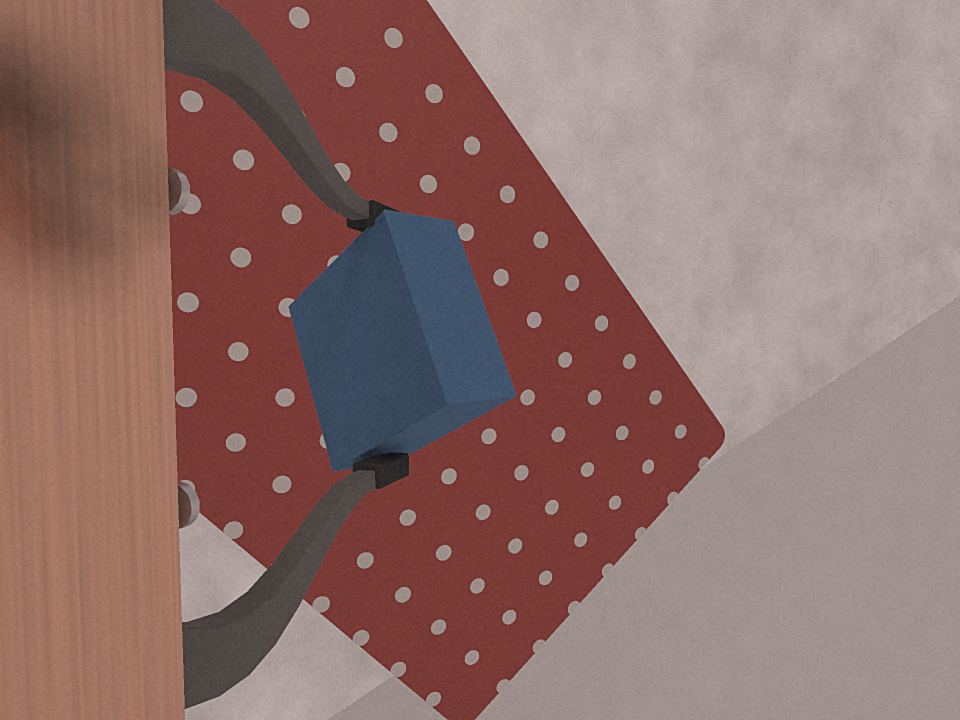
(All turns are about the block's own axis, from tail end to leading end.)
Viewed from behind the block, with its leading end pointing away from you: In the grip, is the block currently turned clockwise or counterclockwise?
counterclockwise
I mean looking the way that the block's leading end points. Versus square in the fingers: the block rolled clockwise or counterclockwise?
counterclockwise
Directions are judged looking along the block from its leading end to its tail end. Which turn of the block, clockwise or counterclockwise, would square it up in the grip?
counterclockwise
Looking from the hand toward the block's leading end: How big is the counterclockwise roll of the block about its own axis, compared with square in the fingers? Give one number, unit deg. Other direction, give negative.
24
